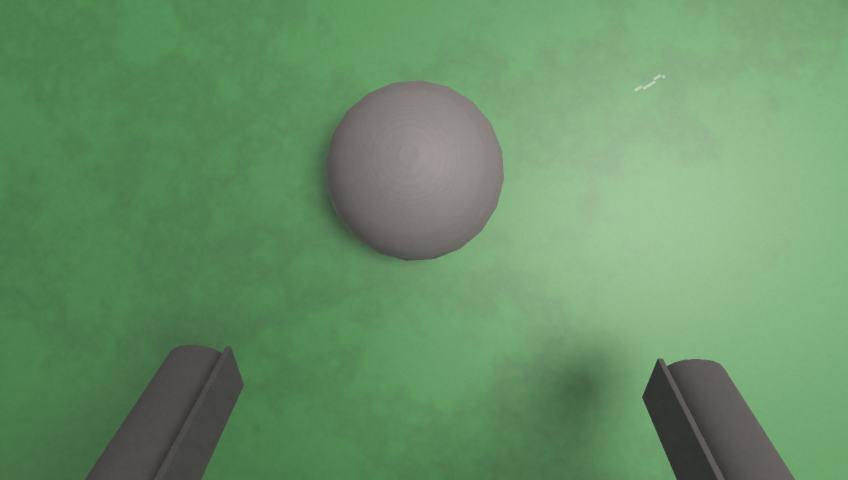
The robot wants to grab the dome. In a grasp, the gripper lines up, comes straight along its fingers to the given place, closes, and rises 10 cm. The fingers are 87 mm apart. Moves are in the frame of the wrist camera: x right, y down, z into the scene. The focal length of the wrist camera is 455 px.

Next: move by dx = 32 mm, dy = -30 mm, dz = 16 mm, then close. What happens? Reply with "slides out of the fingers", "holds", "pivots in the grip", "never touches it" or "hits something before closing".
hits something before closing
